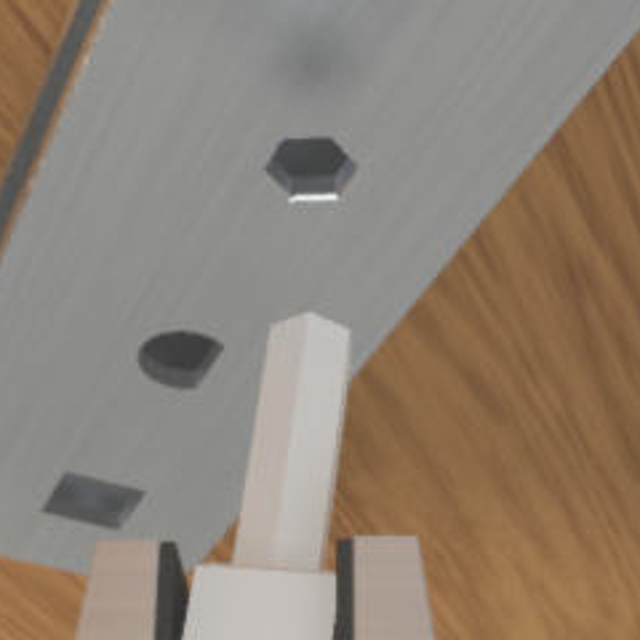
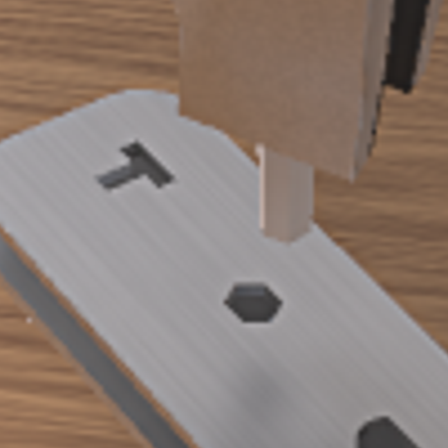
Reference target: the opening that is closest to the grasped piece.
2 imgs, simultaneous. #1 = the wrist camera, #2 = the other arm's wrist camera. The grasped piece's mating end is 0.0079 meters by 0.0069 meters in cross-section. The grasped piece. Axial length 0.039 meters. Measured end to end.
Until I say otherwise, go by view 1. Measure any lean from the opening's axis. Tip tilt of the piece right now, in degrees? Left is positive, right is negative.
-6°
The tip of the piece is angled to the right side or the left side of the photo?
It is angled to the right side.
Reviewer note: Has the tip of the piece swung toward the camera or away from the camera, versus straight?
The tip has swung 4° away from the camera.
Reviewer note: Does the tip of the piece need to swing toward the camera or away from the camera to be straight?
The tip needs to swing 4° toward the camera.
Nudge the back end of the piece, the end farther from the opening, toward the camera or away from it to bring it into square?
Away from it
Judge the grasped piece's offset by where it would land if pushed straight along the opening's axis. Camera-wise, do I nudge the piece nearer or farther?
nearer
